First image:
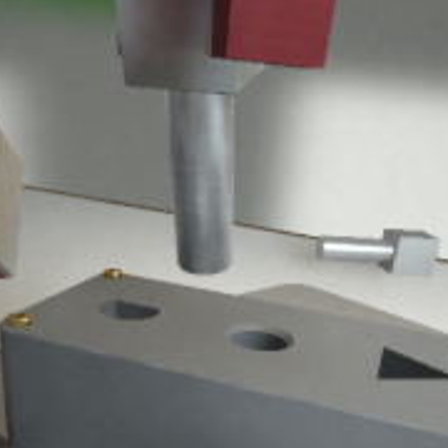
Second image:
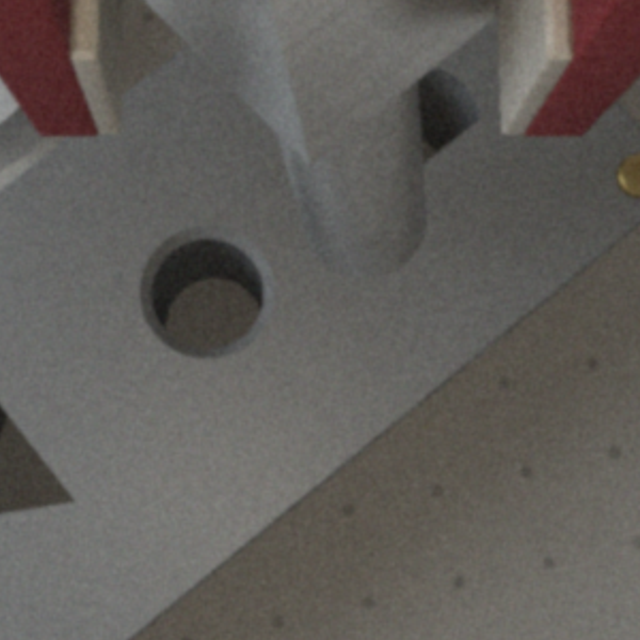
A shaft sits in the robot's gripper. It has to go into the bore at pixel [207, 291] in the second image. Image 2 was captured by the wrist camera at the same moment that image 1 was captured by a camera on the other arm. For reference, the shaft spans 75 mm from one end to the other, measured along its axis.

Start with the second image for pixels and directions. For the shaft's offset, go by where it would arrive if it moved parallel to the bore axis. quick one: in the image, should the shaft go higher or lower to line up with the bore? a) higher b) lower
b
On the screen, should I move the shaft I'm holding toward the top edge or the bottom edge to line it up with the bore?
bottom
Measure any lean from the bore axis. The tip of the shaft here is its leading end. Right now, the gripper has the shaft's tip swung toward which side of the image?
Right
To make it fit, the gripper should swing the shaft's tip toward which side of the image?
Left
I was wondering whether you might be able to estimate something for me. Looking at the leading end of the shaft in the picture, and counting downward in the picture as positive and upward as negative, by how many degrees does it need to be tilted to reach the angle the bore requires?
-13°
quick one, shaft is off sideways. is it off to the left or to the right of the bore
to the right
